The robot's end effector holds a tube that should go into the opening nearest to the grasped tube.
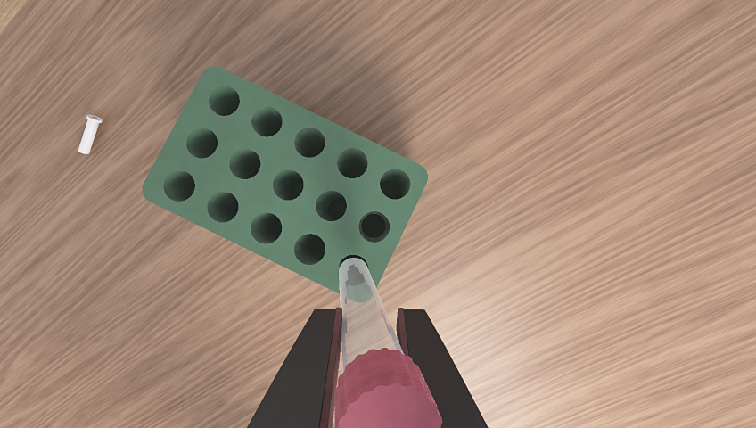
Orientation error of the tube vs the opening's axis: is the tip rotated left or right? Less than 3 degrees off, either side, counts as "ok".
left
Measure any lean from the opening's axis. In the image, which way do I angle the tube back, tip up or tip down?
Tip down
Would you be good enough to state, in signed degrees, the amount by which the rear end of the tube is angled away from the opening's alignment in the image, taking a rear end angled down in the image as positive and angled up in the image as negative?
+6°
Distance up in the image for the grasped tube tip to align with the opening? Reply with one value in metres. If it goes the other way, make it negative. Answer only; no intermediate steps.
-0.001
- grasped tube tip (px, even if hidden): [353, 271]
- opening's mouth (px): [353, 270]
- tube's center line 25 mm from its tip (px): [356, 286]
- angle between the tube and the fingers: 26 degrees
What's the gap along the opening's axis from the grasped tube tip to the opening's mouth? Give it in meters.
Can't tell exactly from nearly end-on: about 0.000 to 0.012 m. A look from the side would settle it.
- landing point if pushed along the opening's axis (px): [354, 269]
